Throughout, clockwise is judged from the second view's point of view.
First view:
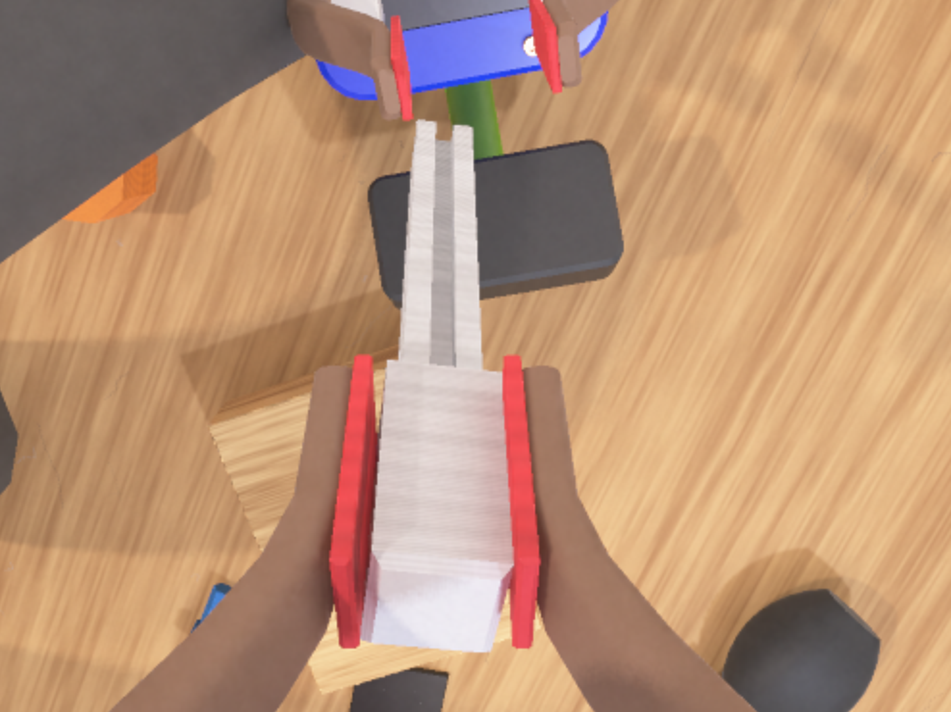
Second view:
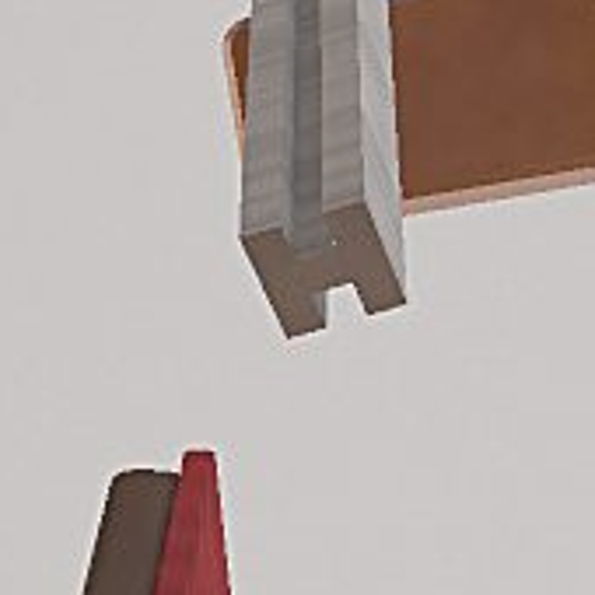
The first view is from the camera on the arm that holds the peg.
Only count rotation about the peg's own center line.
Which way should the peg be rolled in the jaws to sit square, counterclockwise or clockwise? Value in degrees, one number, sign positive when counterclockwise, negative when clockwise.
-8
